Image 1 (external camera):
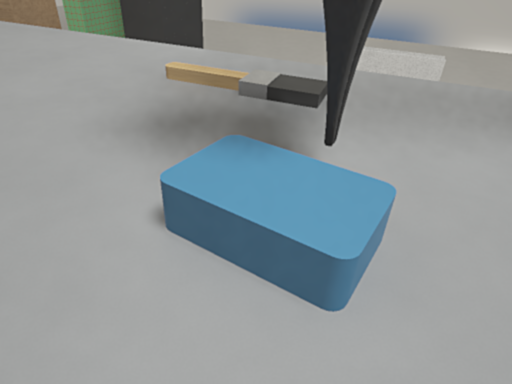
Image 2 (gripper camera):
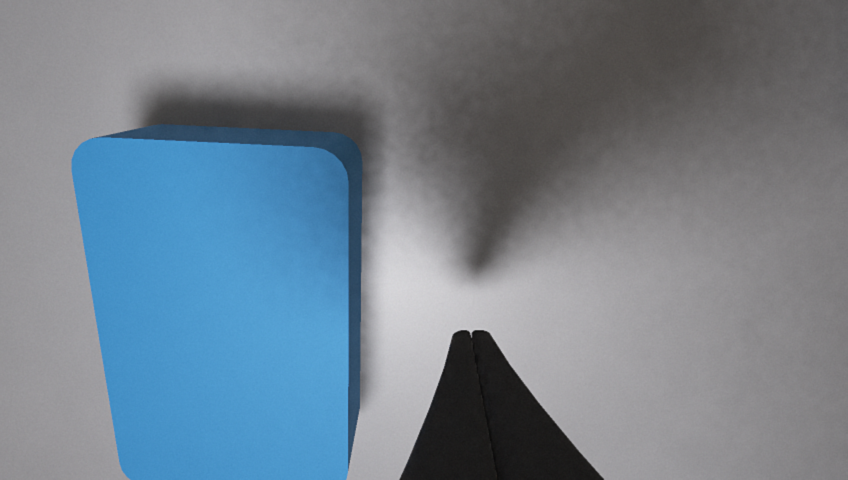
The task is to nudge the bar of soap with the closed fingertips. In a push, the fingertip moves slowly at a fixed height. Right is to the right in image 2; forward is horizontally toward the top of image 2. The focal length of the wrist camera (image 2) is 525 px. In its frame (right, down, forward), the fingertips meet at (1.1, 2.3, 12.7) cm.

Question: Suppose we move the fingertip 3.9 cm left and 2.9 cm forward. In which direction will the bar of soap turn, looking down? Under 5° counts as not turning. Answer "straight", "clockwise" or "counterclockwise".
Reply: counterclockwise
